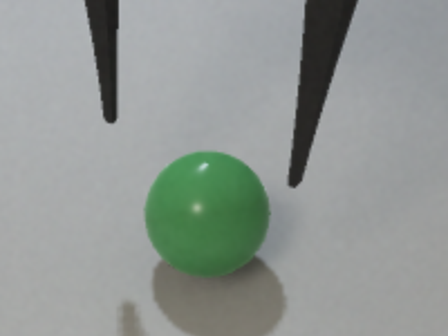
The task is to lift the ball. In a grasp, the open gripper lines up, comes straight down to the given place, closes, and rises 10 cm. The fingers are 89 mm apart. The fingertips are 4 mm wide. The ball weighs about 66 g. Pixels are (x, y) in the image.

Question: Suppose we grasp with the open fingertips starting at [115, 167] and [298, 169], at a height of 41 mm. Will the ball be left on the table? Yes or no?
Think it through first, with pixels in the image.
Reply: Way in: clear.
The fingers overlap it by 10 mm from their tips.
They meet a corner or a slope.
That's too steep for friction to hold.
Answer: Yes
